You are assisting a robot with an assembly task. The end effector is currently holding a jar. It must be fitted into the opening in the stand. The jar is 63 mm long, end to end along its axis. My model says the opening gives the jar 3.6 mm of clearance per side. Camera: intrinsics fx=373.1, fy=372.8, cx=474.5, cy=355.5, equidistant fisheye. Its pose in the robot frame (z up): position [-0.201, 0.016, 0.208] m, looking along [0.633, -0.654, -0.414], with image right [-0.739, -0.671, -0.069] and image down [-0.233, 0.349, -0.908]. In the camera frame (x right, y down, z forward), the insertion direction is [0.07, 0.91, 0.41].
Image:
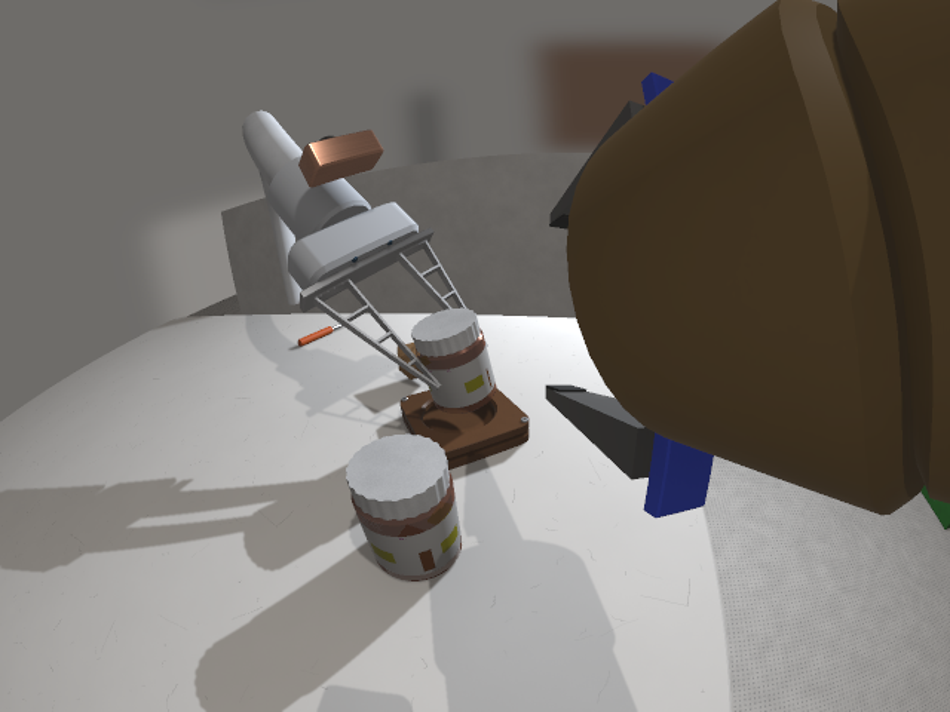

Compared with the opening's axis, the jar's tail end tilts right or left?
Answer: Left

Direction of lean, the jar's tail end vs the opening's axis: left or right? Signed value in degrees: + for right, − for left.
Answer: -10

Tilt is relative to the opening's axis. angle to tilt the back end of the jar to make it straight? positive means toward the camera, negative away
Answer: -6°

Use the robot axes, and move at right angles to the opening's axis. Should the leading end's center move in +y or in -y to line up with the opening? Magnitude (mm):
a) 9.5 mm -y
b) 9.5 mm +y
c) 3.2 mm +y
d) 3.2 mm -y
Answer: b

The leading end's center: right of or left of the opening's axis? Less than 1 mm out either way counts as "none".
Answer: Right

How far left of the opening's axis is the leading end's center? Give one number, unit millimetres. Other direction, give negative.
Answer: -6.9

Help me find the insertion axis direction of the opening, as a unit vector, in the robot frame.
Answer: [0.00, 0.00, -1.00]

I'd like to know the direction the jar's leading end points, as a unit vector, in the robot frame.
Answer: [-0.05, -0.19, -0.98]

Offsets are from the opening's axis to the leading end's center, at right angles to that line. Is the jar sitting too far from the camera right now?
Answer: Yes

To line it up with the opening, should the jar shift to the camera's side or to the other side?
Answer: the camera's side
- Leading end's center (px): [465, 394]
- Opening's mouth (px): [458, 410]
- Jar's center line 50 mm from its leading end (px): [448, 339]
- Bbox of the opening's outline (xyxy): [421, 391, 494, 431]
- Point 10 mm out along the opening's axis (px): [456, 399]
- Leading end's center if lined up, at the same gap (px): [456, 399]
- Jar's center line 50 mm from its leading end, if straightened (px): [459, 334]
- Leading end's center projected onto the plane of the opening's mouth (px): [466, 404]
